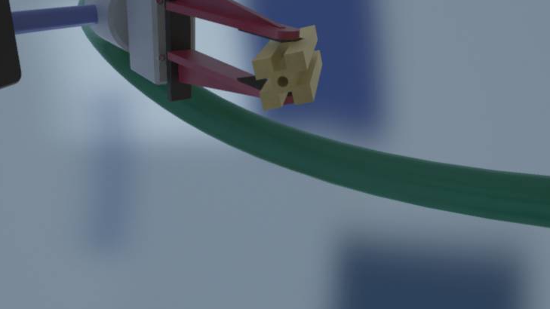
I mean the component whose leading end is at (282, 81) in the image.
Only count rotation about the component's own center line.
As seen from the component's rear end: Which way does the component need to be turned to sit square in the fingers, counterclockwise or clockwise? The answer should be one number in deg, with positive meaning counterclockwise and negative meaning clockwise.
16
